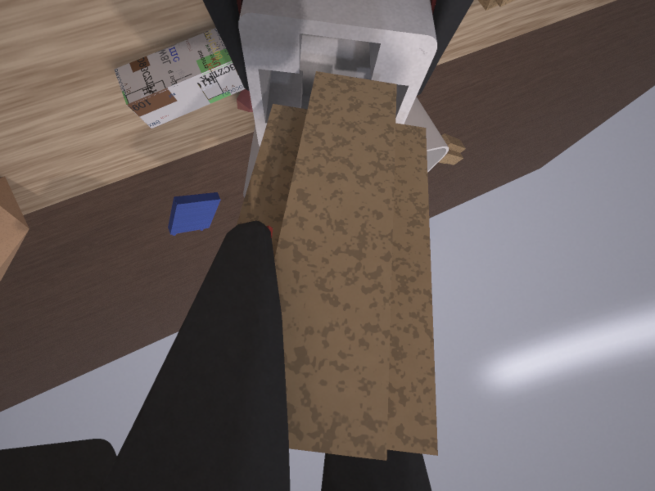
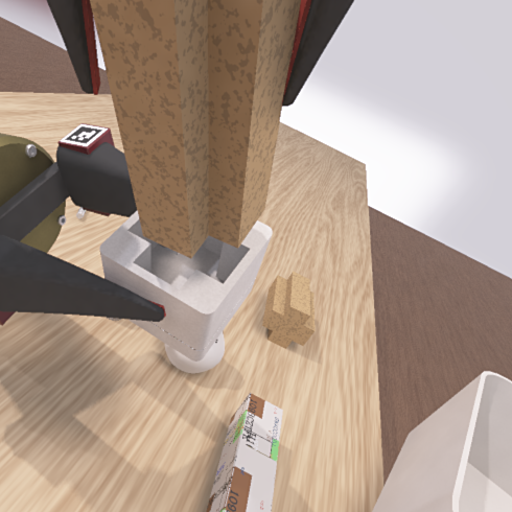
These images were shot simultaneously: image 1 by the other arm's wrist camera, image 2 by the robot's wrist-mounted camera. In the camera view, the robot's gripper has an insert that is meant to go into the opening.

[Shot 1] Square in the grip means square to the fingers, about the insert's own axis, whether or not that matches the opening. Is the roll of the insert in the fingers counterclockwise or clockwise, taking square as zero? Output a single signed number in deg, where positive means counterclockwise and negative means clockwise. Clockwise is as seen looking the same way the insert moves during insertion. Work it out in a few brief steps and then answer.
Across its leading end, its midline runs from [275, 131] to [414, 152]
Square in the fingers, that would run from [287, 158] to [416, 123]
So it's rolled about 31° clockwise
So: -31
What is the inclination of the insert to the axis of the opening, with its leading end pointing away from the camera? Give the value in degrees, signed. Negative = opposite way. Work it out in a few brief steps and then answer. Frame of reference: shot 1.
If it were straight, the insert would be seen about 50° from end-on
It's seen about 45° from end-on
Its tail end leans 50 - 45 = 5° toward the camera, so its leading end points away from the camera
So: 5
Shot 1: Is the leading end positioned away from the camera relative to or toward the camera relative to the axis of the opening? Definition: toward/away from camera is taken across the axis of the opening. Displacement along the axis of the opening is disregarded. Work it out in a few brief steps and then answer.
Shot 1: leading end at [345, 142], opening at [331, 105]
Shot 2: leading end at [198, 206], opening at [188, 239]
Let g be the gap along the axis, d the offset away from shot 1's camera, and s the offset to the right in shot 1
s ≈ 3.7 mm
In shot 1 it looks 8.4 mm out along the axis: 0.69 g + 0.72 d - 0.02 s = 8.4
In shot 2 it looks 10.1 mm out along the axis: 0.67 g - 0.27 d + 0.69 s = 10.1
Solving: g = 11.5 mm, d = 0.7 mm
So: Away
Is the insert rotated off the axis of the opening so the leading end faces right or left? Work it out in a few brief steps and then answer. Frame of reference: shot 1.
Leading end at [345, 142]
50 mm back along its center line: [319, 346]
If it were straight, that would be at [345, 350]
The difference has a component of 25.8 px left
At about 5.38 px/mm, that's 25.8 / 5.38 = 4.8 mm
Its tail end leans asin(4.8 / 50) = 6° that way, so its leading end points right
So: Right
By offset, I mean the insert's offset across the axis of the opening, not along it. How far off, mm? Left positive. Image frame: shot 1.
-3.7 mm
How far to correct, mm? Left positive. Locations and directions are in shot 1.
3.7 mm
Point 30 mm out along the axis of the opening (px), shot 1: [329, 204]
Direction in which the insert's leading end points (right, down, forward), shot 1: [0.11, -0.88, 0.46]
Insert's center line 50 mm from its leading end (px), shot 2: [192, 20]
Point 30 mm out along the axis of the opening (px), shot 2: [197, 160]
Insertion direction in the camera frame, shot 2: [-0.05, 0.53, 0.84]
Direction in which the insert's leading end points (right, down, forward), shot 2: [0.08, 0.49, 0.87]
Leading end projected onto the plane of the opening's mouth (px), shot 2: [195, 232]
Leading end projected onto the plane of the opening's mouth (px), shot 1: [345, 108]
